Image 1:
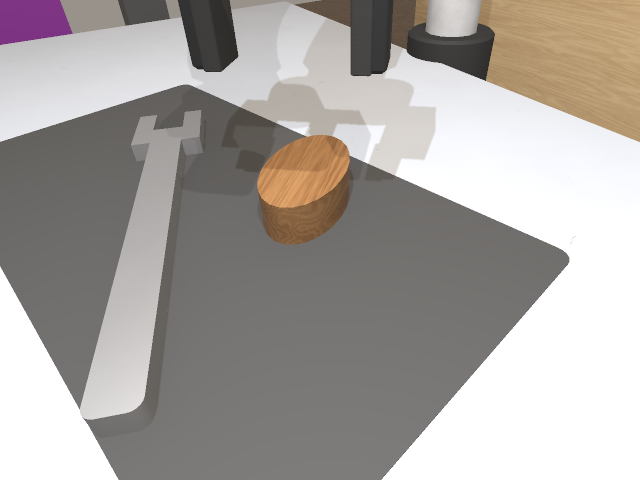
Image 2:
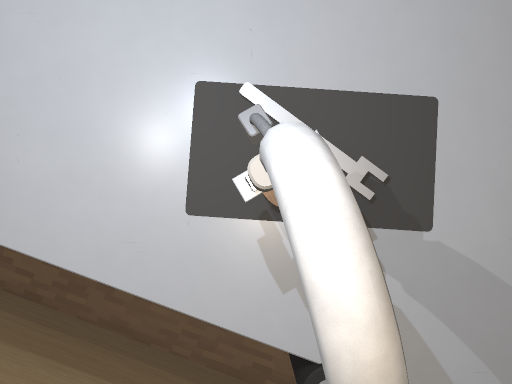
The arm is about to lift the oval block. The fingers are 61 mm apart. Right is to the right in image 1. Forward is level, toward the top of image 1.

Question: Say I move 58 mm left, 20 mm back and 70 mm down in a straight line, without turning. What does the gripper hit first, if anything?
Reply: The oval block
